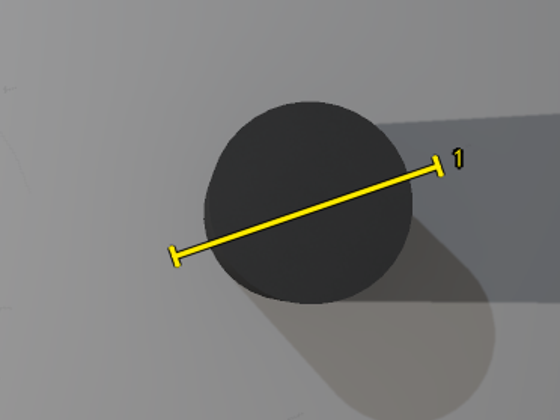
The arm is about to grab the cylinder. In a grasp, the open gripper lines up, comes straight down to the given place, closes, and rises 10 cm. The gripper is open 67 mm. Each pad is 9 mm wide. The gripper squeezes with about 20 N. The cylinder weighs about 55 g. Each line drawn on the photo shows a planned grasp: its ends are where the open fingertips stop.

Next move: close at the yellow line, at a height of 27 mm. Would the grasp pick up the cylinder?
Yes.
